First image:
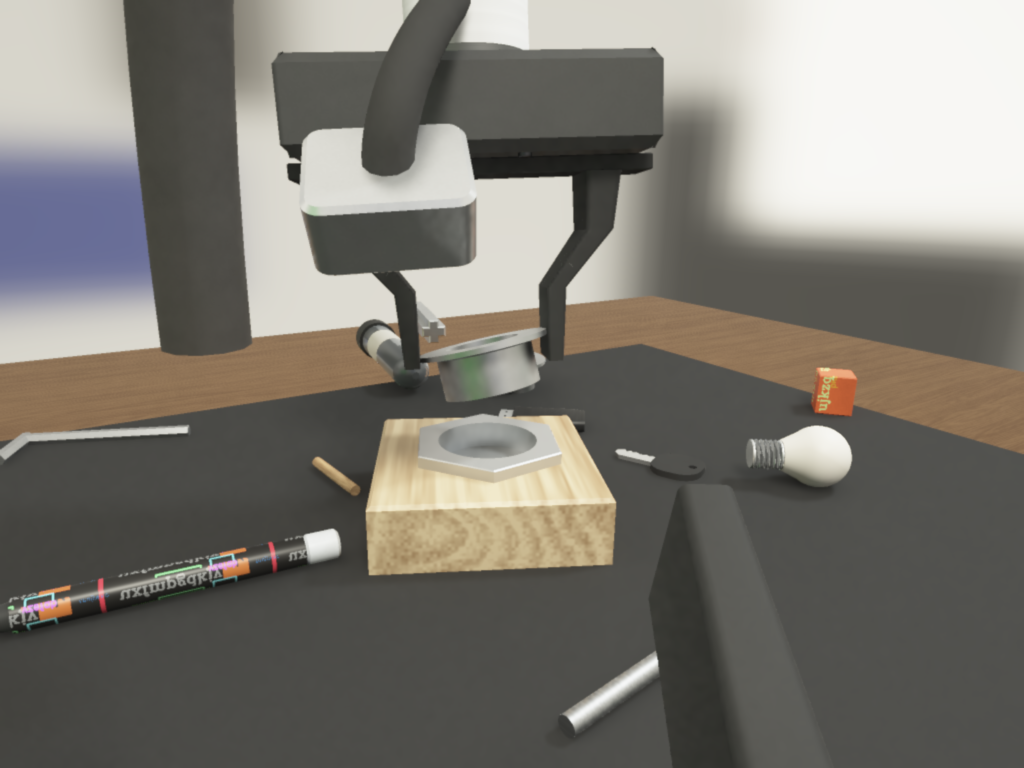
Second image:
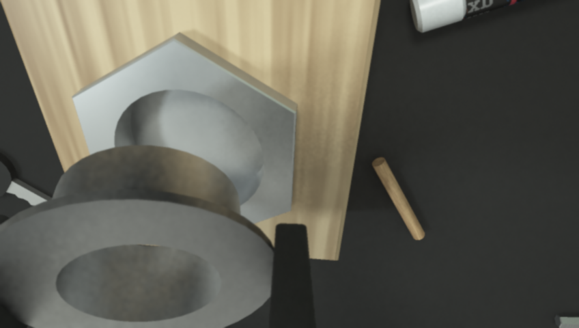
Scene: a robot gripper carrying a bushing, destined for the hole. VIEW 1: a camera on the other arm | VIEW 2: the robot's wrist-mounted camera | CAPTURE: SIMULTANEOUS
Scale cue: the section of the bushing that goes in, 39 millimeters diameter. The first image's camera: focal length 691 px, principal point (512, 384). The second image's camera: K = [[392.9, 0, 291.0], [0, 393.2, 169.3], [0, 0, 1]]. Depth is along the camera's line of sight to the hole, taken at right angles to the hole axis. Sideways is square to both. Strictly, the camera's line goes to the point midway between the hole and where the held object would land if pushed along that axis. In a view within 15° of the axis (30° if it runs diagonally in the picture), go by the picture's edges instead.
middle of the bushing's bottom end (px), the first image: (493, 388)
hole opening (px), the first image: (487, 439)
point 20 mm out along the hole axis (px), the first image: (487, 393)
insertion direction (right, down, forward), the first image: [-0.01, 0.96, 0.29]
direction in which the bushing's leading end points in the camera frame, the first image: [0.22, 0.97, 0.14]
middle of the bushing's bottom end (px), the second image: (152, 209)
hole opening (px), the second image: (189, 159)
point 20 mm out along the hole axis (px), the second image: (165, 207)
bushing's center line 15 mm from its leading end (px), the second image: (145, 268)
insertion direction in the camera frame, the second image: [0.07, -0.58, 0.81]
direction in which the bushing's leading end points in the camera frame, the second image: [-0.14, -0.71, 0.69]
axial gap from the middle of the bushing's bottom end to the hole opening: 0.0223 m
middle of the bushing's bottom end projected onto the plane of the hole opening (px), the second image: (182, 154)
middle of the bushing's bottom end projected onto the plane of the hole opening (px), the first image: (492, 440)
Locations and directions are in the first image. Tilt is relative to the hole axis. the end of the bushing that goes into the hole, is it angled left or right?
right
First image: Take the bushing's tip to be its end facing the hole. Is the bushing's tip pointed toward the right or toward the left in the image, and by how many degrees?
Toward the right, 13°
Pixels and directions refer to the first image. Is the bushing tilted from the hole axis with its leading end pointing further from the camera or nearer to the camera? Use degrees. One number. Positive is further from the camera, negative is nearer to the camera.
-9
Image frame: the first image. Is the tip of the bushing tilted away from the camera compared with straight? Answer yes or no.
no
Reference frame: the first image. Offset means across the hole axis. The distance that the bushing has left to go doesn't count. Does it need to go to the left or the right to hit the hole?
left
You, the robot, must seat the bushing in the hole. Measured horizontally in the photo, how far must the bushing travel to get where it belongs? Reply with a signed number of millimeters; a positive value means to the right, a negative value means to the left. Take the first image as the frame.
-2.1 mm
